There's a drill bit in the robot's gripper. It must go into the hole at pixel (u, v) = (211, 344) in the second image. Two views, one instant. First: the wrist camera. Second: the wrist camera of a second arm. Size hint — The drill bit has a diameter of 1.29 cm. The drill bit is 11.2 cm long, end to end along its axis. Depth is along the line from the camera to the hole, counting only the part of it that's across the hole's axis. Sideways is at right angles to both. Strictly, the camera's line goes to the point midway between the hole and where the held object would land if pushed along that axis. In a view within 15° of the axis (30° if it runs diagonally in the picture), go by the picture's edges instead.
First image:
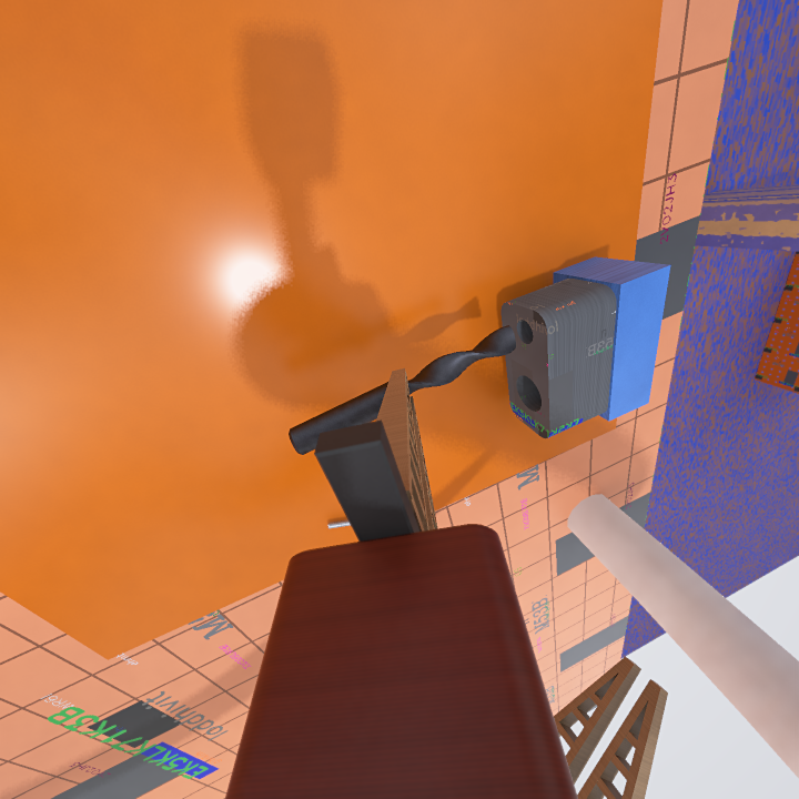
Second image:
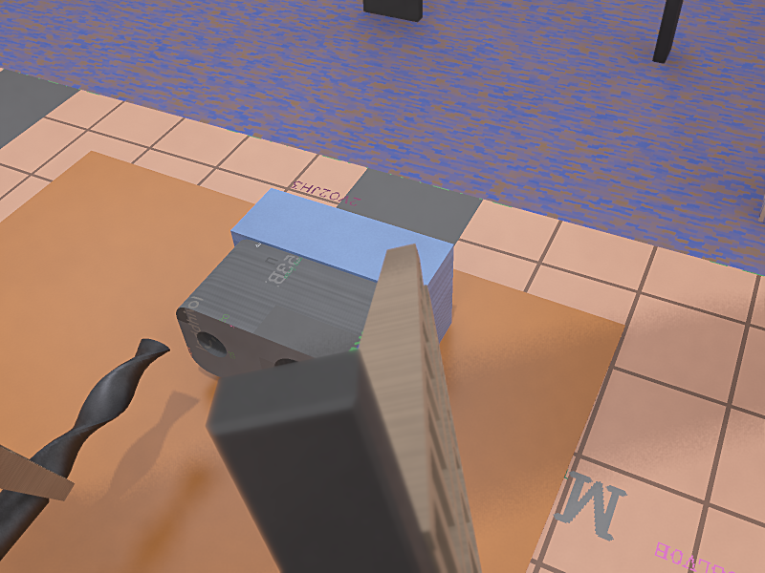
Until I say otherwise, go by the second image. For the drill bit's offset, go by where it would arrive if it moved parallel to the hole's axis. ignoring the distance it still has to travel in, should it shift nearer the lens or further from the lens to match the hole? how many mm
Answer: further from the lens, 7.1 mm
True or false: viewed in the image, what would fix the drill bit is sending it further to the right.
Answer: True
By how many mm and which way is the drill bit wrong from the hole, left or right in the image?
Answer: 15.2 mm left
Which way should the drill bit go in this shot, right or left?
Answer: It should go right.
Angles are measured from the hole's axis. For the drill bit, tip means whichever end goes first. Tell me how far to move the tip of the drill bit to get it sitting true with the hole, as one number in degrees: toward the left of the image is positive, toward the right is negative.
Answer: -1.6°
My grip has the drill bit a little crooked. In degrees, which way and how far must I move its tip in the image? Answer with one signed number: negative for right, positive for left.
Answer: -1.6°
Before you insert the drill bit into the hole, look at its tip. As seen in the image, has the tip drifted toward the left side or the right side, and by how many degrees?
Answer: The left side, 1.6 degrees
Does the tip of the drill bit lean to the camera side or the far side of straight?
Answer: It leans to the far side, by 3.6°.
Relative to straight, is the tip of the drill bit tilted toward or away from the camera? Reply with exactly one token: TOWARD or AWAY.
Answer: AWAY
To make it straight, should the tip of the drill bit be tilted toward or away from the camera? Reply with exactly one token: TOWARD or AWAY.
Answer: TOWARD
